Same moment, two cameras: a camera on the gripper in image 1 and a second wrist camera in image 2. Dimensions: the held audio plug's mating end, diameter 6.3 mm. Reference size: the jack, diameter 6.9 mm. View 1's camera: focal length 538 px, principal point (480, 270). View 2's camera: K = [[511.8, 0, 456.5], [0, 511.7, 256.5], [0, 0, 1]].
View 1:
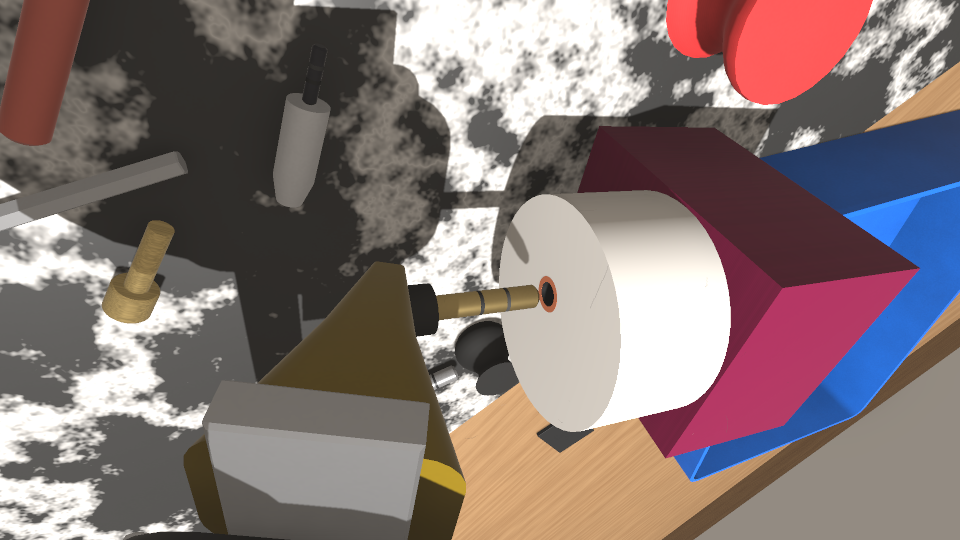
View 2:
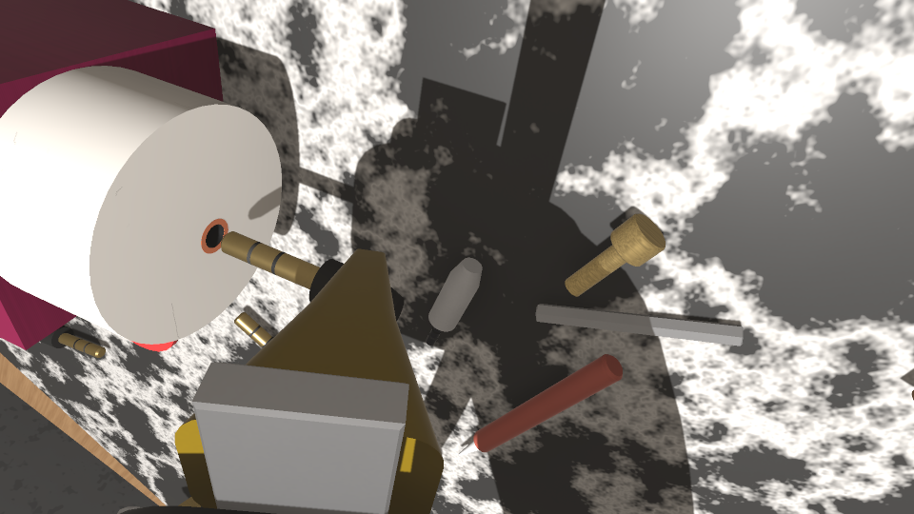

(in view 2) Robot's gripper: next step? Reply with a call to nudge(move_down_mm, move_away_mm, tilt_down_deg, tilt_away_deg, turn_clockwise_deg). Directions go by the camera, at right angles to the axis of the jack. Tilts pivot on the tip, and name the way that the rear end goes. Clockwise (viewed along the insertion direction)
nudge(0.0, 0.0, -1, 0, 0)
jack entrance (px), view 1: (547, 294)
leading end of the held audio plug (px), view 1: (535, 295)
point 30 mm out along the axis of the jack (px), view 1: (444, 306)
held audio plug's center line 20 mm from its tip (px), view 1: (467, 304)
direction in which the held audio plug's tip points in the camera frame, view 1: [0.92, -0.09, 0.39]
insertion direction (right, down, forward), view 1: [0.92, -0.09, 0.38]
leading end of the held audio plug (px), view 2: (226, 241)
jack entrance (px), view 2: (214, 236)
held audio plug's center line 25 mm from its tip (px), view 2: (306, 274)
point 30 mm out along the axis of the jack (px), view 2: (311, 275)
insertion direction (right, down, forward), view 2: [-0.92, -0.35, 0.18]
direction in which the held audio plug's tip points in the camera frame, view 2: [-0.92, -0.36, 0.18]
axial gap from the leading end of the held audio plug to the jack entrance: 3.8 mm
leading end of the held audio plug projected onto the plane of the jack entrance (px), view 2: (214, 236)
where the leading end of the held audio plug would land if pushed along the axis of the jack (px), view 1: (547, 294)
